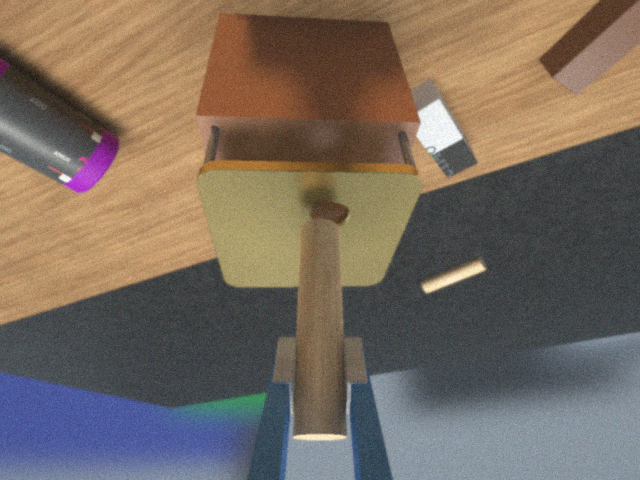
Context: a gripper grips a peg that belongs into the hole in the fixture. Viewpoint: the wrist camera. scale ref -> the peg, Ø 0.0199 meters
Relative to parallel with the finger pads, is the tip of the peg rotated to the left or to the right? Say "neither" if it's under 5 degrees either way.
neither
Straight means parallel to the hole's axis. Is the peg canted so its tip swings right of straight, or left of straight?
Right
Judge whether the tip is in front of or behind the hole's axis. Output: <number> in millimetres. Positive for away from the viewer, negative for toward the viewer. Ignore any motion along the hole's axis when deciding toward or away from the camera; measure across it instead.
-2.4
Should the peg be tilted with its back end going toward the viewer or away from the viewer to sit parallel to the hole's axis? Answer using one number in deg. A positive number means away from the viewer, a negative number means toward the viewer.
-0.8
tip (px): [319, 230]
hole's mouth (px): [329, 215]
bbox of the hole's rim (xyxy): [310, 203, 348, 227]
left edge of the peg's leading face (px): [300, 231]
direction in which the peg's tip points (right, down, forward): [0.00, -0.83, 0.56]
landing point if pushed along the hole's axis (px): [318, 213]
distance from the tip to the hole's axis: 6.1 mm
